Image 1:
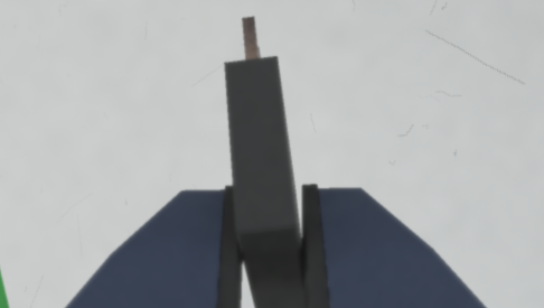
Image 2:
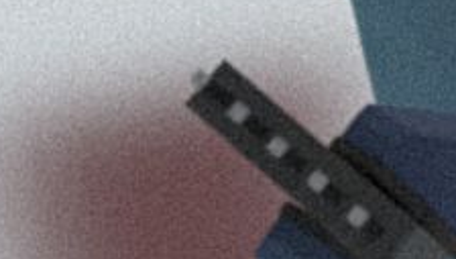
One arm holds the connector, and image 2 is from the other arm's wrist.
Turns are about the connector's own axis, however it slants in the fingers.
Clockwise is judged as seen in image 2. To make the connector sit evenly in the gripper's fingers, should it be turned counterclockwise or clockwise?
counterclockwise
